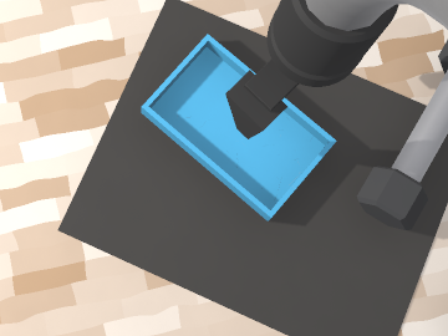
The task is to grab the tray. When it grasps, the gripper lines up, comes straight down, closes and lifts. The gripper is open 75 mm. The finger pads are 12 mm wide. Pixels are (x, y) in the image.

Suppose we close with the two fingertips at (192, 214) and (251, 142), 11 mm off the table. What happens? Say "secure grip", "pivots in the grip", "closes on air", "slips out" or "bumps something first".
secure grip
